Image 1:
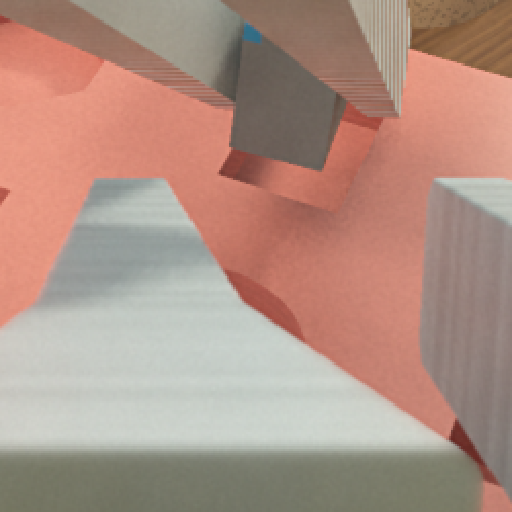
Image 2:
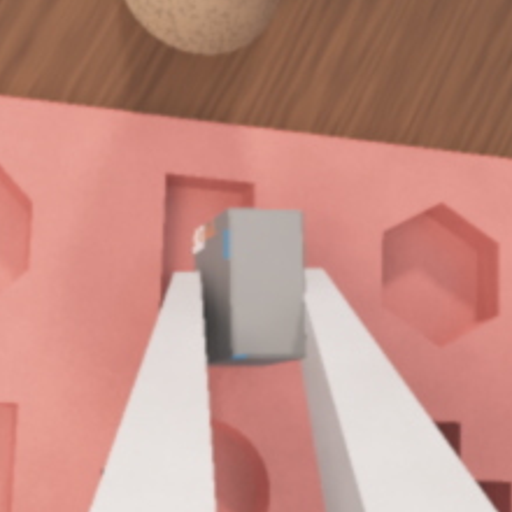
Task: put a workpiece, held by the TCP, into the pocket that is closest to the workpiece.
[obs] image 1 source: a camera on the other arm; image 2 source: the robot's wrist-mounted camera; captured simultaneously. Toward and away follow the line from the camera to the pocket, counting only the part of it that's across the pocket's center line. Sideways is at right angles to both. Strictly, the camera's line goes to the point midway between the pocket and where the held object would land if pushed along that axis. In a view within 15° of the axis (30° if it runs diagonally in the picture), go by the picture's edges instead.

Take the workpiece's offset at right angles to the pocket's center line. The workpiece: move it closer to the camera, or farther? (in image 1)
Farther

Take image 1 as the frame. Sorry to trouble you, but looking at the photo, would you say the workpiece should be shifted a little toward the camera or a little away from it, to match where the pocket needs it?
away

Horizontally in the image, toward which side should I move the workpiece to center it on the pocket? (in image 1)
The right.

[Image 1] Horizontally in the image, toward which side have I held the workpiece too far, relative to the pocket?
The left.

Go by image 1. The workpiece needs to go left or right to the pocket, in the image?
Right

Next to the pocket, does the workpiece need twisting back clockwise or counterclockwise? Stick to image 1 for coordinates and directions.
clockwise
